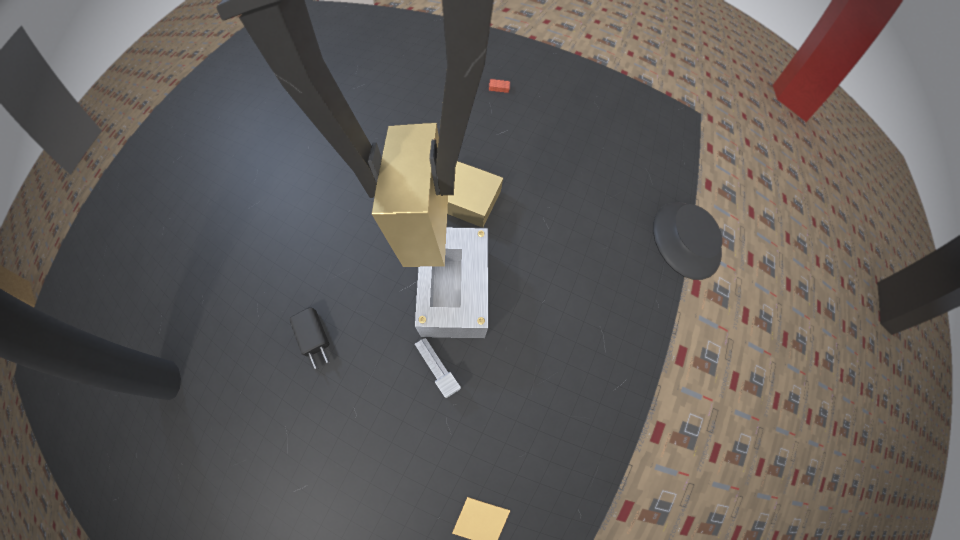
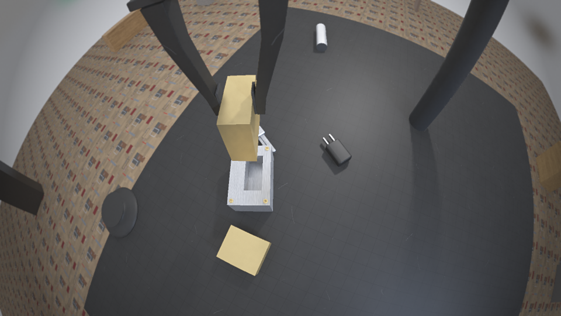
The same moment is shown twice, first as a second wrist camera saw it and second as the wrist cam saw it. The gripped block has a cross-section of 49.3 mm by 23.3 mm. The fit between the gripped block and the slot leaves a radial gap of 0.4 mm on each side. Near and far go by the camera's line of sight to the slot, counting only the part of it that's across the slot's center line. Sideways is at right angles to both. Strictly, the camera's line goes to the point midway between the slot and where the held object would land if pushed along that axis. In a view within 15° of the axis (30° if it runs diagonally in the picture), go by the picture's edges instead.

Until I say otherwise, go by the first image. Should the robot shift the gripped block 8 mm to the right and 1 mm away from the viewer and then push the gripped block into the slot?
No. Tilt the gripped block's top 4° to the right, pivoting on its lower end. Then make that move, and slide it straight in.
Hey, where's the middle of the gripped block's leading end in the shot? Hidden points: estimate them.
[426, 226]
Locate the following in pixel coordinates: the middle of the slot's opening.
[446, 277]
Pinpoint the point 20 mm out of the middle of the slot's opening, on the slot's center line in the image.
[445, 267]
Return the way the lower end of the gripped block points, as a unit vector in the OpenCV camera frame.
[0.02, 0.37, 0.93]
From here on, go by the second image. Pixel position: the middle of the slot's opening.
[253, 172]
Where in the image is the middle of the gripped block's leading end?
[246, 138]
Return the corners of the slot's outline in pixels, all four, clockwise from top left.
[246, 156], [263, 155], [261, 190], [243, 190]
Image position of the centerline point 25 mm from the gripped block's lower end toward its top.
[243, 123]
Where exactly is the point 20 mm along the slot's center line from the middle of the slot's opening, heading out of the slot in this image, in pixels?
[250, 166]
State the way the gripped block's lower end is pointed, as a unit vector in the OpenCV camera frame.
[-0.02, 0.44, 0.90]
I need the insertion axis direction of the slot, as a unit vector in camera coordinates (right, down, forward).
[0.05, 0.43, 0.90]
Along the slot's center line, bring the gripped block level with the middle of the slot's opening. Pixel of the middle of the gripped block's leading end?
[259, 171]
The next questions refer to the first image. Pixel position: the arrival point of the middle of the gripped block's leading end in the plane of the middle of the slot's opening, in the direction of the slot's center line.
[436, 279]
